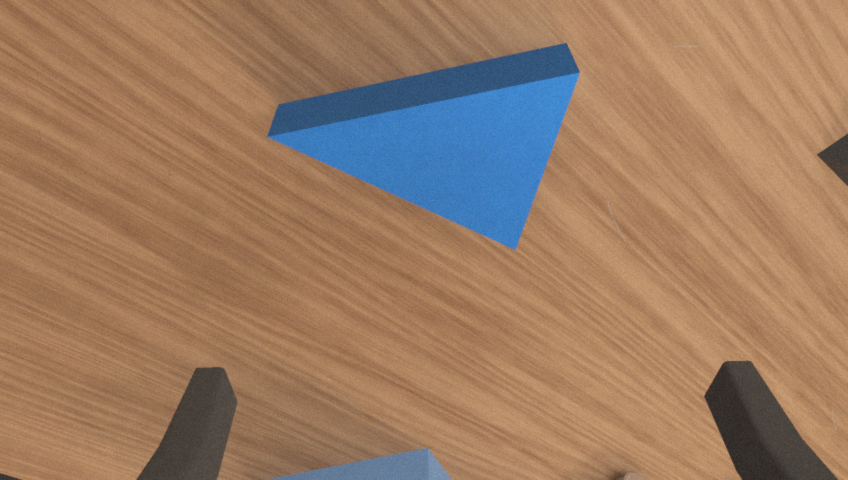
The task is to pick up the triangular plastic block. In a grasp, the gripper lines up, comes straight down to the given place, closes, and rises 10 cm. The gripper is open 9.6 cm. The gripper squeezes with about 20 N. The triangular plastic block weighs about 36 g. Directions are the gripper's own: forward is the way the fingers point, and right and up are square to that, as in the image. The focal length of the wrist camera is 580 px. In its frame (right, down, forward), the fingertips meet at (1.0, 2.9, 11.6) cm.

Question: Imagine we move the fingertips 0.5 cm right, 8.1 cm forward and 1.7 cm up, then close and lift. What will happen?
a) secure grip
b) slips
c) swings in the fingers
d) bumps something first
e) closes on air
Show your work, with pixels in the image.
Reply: Open fingertips: (301, 105) and (641, 102)
Their height above the table: 0.4 cm
Way in: a finger hits the triangular plastic block at (273, 135).
Answer: d
